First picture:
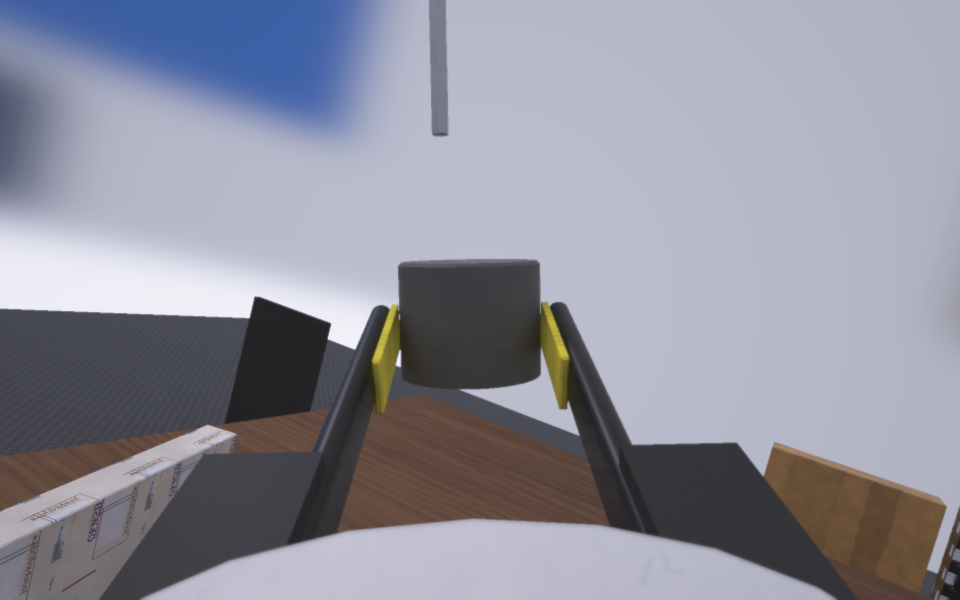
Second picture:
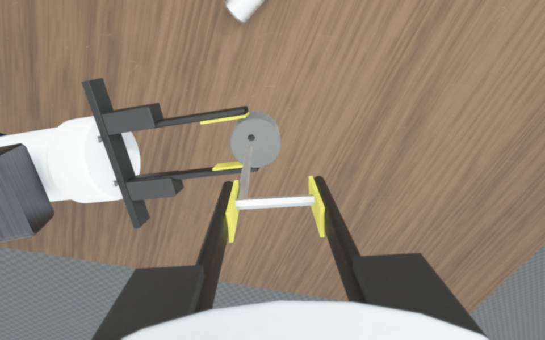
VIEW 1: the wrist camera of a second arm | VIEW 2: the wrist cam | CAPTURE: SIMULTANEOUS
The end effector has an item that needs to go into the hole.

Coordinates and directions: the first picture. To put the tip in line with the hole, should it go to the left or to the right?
right
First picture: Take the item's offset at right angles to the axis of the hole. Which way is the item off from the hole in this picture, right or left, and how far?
Left, 1.5 mm
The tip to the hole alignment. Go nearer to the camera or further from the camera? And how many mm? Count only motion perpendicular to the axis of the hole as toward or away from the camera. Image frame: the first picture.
nearer, 0.3 mm
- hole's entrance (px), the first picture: (449, 261)
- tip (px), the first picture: (440, 135)
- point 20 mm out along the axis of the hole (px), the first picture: (447, 171)
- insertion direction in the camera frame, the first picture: [0.02, 1.00, 0.09]
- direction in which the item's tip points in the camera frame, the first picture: [0.02, 1.00, 0.09]
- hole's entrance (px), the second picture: (251, 137)
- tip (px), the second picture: (249, 147)
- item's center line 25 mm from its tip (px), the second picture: (247, 161)
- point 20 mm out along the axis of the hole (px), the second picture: (250, 146)
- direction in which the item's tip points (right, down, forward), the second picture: [-0.02, -0.33, 0.94]
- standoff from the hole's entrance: 27.8 mm
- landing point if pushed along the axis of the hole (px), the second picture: (251, 135)
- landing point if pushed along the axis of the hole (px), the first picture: (443, 261)
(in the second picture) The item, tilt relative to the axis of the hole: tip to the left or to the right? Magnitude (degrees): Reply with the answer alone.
0 deg
